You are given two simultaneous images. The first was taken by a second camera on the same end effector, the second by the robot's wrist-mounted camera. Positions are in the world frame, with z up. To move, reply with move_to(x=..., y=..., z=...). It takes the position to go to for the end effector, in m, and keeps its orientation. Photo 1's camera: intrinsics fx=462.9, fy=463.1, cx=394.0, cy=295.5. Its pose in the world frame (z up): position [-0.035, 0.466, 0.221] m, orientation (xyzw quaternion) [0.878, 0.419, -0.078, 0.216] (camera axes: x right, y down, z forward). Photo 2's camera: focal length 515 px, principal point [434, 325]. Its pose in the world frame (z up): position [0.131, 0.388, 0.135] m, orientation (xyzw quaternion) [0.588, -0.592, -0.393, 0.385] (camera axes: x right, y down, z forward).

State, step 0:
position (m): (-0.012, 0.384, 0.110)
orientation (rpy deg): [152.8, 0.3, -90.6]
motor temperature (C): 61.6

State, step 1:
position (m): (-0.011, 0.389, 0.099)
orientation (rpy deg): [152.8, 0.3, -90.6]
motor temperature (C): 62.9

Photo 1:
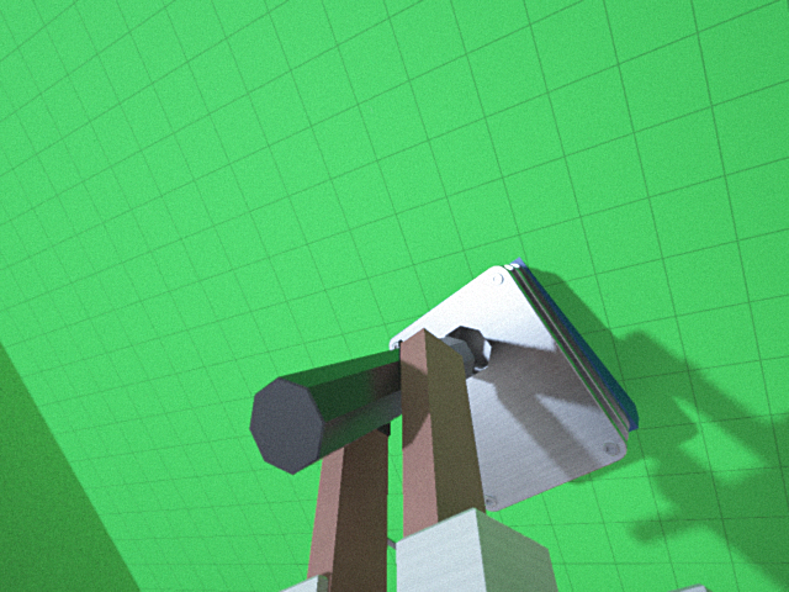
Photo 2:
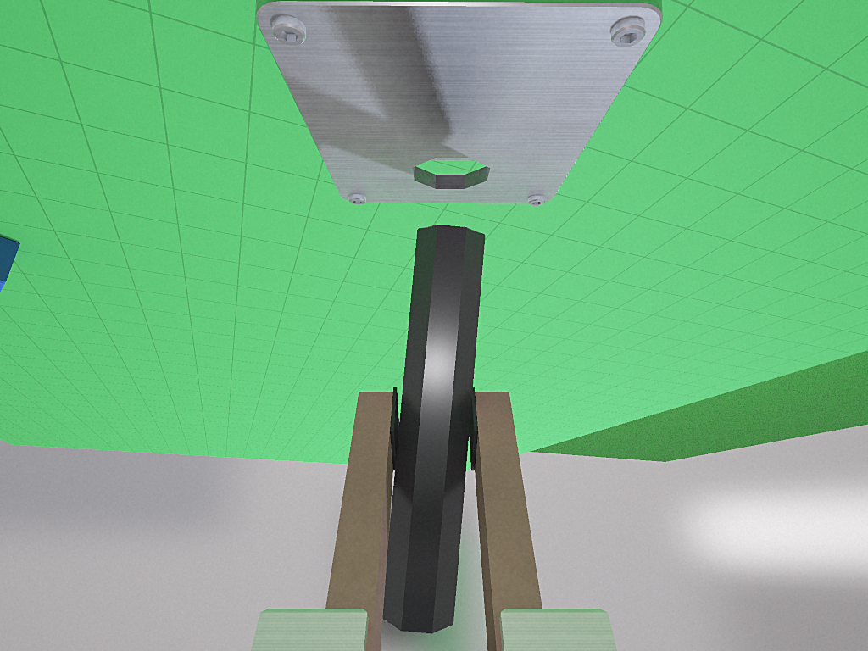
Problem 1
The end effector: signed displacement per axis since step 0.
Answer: (0.001, 0.005, -0.011)
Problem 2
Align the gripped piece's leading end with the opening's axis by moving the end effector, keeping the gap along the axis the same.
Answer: move_to(x=-0.012, y=0.389, z=0.099)
